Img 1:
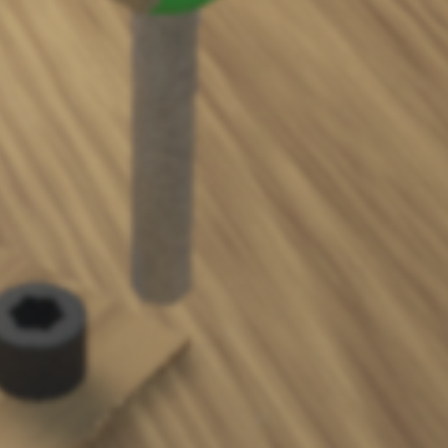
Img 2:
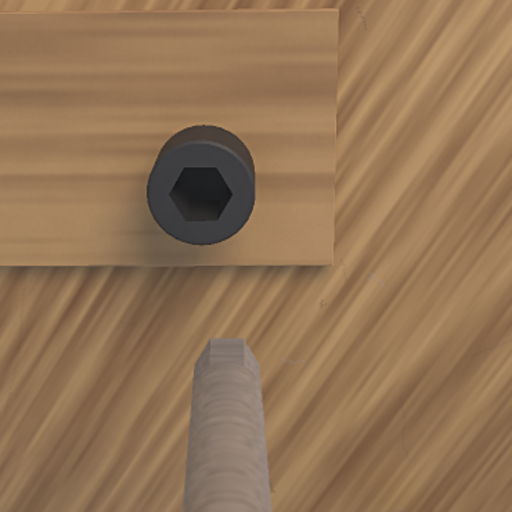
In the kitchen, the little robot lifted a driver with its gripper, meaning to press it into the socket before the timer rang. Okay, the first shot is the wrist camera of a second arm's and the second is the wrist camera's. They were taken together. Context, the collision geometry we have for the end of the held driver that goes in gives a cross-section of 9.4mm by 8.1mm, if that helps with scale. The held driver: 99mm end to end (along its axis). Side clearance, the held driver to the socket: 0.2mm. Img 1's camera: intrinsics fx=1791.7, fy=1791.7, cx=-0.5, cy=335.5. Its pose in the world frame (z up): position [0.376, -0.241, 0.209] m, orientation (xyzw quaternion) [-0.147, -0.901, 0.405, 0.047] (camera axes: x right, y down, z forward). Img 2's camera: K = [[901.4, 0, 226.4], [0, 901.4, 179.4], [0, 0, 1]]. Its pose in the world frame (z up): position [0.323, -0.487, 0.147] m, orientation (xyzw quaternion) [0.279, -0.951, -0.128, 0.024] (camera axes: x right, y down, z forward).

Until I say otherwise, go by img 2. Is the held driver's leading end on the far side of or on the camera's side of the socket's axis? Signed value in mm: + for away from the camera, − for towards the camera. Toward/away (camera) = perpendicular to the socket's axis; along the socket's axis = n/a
21.0
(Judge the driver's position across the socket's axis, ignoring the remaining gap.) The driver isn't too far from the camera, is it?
Yes, it is.
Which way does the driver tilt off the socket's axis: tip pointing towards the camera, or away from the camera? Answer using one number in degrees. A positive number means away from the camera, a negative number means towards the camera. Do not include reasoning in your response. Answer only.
2
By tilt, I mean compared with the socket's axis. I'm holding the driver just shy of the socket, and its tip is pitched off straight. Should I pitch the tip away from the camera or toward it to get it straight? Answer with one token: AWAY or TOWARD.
TOWARD
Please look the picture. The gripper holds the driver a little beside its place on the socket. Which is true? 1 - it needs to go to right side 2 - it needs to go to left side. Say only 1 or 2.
2
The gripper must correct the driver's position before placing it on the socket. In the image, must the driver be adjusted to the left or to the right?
To the left
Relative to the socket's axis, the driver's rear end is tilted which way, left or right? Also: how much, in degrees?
right, 1 deg
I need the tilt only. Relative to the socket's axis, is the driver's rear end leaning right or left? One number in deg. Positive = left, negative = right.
-1
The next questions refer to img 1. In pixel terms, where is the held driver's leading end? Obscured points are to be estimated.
(161, 291)
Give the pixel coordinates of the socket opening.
(36, 313)
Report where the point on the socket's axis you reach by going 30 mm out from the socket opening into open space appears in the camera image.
(32, 165)
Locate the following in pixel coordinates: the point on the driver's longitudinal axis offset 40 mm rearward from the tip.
(164, 67)
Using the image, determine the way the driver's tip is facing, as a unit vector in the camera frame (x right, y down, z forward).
[0.05, 0.77, 0.64]
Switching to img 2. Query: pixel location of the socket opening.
(200, 194)
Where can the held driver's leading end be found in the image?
(226, 362)
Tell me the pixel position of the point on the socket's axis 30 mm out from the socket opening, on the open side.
(187, 262)
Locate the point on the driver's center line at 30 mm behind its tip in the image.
(226, 474)
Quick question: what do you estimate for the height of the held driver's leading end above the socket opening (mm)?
13.1 mm
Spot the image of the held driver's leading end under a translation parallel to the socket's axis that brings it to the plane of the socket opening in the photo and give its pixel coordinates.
(228, 325)
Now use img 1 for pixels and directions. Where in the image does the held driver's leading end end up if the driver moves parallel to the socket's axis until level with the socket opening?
(158, 353)
